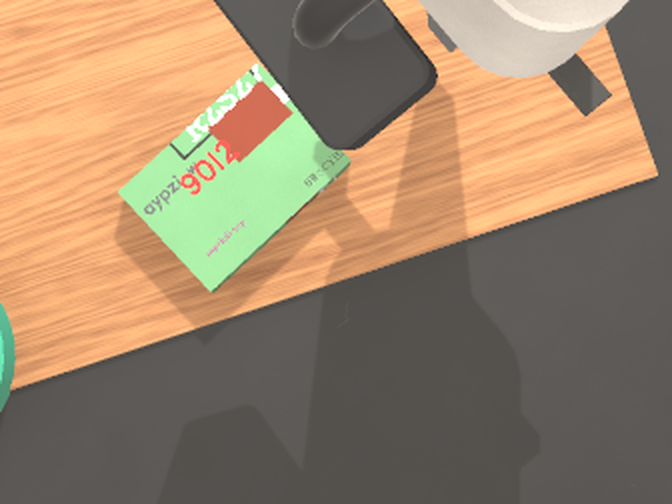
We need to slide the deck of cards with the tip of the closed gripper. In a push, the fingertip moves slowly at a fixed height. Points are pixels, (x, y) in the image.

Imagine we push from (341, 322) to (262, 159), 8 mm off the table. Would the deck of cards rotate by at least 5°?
Yes
